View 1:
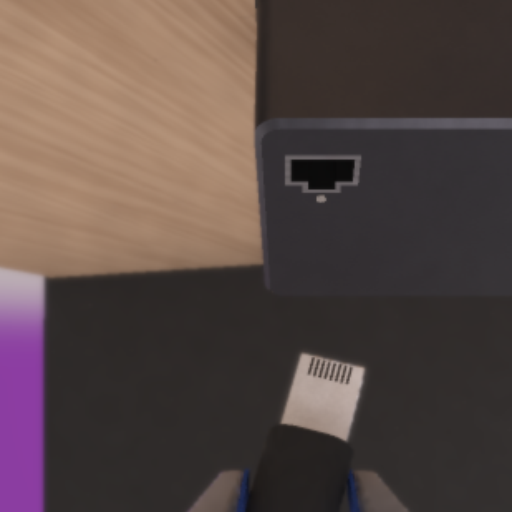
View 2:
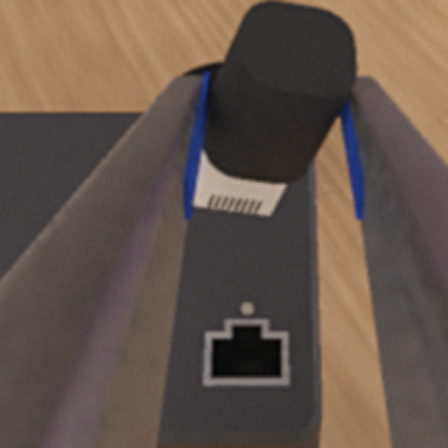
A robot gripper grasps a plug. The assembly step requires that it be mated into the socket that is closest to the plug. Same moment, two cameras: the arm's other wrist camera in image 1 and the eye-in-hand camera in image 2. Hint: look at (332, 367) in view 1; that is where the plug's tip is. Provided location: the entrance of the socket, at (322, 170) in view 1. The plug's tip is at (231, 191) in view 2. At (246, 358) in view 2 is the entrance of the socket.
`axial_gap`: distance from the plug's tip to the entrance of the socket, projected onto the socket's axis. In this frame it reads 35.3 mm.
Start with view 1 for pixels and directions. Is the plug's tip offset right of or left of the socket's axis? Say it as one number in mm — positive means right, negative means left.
1.3
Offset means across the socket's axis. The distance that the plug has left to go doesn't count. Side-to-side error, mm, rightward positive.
1.3 mm
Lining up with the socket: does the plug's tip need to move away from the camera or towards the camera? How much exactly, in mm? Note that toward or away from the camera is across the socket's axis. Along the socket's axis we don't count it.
Towards, 11.0 mm
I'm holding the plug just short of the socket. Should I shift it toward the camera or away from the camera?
I should shift it toward the camera.
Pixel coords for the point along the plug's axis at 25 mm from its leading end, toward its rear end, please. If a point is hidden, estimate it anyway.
(296, 496)
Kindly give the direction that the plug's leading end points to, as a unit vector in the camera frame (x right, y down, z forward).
[0.26, -0.89, 0.38]
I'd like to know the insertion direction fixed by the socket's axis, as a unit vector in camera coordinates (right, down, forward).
[0.00, -0.92, 0.39]
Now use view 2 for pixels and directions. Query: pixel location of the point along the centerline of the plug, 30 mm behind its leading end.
(285, 77)
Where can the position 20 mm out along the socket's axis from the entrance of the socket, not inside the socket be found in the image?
(244, 306)
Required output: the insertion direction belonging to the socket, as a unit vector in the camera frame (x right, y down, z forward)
[0.00, 0.67, 0.74]
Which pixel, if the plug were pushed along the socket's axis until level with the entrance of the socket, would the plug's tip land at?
(237, 295)
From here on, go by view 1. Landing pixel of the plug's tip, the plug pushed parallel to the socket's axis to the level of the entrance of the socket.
(329, 205)
